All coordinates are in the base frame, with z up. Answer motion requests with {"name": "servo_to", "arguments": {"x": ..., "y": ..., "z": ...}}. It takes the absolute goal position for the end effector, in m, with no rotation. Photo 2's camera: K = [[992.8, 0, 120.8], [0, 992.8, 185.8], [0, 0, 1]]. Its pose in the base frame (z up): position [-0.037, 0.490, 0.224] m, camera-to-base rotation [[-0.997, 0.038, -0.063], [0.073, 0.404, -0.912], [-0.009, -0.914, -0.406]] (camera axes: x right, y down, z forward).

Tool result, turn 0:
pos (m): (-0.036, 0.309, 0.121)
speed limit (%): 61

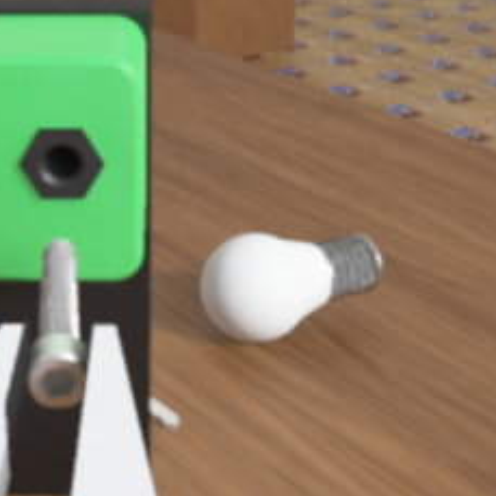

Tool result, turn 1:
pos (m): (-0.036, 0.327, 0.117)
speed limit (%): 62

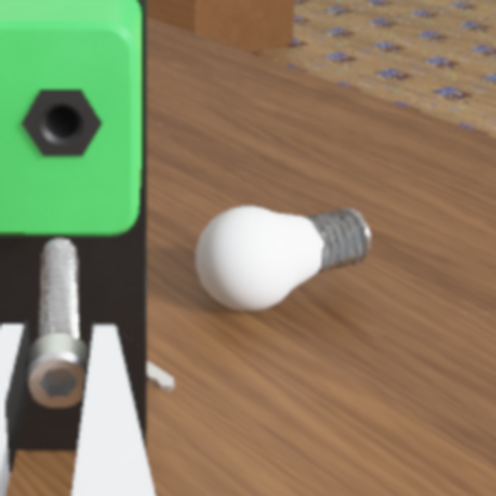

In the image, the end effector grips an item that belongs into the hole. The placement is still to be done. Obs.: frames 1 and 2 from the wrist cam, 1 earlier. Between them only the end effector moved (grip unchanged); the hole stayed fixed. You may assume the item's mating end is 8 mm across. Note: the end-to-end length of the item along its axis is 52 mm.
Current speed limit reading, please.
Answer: 62%
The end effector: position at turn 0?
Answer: (-0.036, 0.309, 0.121)
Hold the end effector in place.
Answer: {"name": "servo_to", "arguments": {"x": -0.036, "y": 0.327, "z": 0.117}}
